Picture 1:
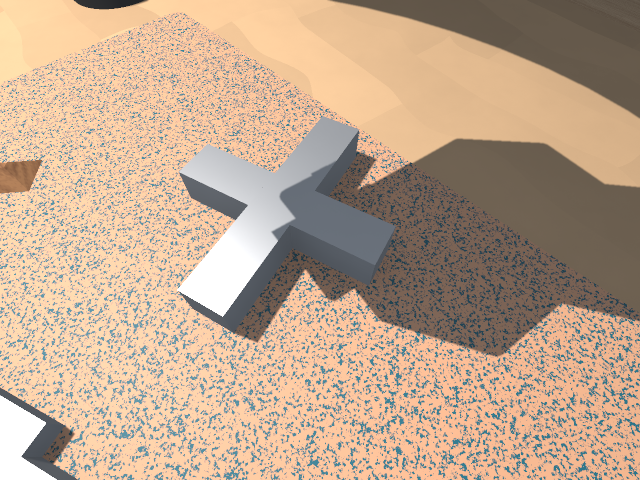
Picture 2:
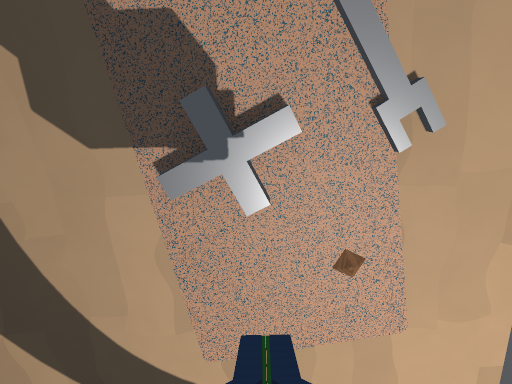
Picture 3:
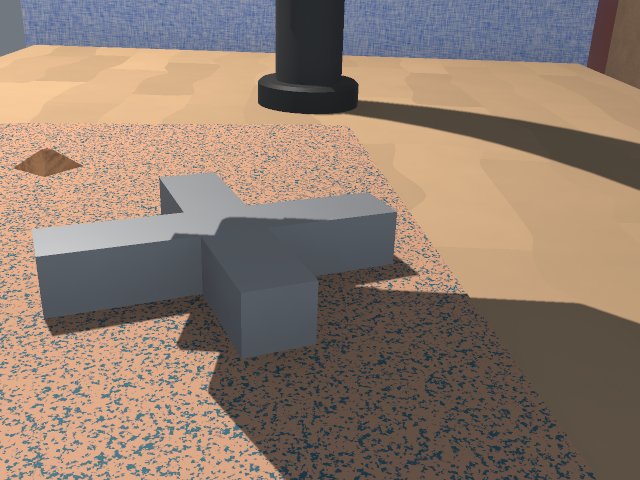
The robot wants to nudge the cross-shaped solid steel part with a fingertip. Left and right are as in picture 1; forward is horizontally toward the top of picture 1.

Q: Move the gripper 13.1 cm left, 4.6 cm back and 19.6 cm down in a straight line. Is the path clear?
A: No
